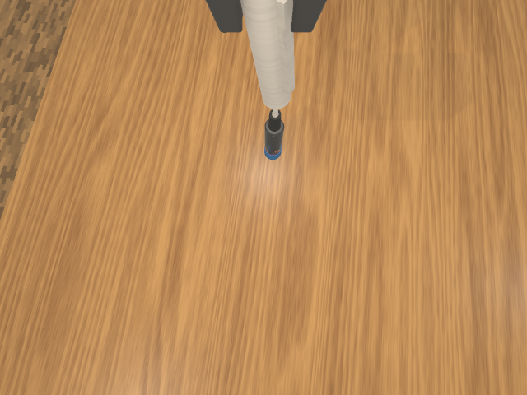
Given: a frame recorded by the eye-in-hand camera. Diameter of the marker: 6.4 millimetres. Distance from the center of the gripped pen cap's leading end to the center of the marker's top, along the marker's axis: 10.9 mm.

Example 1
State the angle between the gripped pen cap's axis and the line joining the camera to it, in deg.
33.2
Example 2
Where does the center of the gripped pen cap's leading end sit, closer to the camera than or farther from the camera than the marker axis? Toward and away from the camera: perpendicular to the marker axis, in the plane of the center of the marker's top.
closer
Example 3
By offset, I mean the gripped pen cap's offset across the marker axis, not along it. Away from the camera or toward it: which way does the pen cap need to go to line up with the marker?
away
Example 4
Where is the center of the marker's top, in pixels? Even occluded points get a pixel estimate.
(275, 105)
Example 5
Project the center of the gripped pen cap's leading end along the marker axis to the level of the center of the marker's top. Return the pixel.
(275, 111)
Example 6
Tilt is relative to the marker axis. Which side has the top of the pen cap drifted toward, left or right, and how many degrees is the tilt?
Left, 6.8°
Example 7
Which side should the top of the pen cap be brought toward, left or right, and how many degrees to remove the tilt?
Right, 6.8°
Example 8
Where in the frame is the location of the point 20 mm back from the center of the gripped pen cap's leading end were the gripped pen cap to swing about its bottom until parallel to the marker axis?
(279, 61)
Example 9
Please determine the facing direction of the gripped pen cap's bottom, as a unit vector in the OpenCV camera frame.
[0.13, 0.22, 0.97]
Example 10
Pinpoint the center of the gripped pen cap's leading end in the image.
(276, 96)
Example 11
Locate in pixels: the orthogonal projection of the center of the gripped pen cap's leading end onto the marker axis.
(276, 90)
